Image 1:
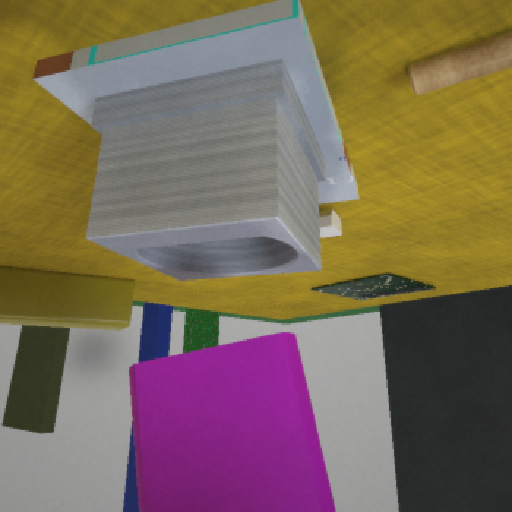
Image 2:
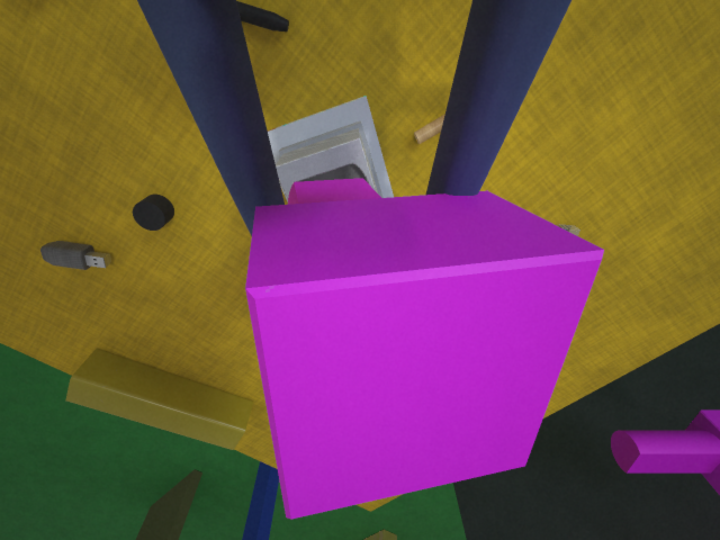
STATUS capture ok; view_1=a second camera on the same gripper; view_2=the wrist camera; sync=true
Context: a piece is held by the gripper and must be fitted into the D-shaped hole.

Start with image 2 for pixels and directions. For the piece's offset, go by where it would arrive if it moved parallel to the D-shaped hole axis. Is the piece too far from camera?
No

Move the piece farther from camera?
Yes

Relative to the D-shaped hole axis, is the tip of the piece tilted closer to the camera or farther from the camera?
farther

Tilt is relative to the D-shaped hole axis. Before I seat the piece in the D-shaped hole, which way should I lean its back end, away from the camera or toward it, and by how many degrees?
Away from the camera, by 5 degrees.

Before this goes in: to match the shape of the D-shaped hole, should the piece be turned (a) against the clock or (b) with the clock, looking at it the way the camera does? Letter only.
a

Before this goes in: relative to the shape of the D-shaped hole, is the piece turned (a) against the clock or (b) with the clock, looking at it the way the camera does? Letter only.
b

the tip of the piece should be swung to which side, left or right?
right

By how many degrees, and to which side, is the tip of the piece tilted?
11° to the left
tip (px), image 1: (215, 354)
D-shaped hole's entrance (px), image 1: (217, 256)
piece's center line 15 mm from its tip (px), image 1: (226, 429)
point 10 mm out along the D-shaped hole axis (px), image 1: (216, 297)
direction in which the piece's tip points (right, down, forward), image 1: [-0.21, -0.88, 0.42]
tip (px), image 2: (329, 203)
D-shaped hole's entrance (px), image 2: (331, 195)
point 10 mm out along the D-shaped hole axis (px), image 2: (330, 202)
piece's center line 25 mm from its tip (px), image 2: (339, 223)
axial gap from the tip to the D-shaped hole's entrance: 22.9 mm
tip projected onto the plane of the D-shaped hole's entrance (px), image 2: (332, 186)
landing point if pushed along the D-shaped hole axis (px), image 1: (219, 251)
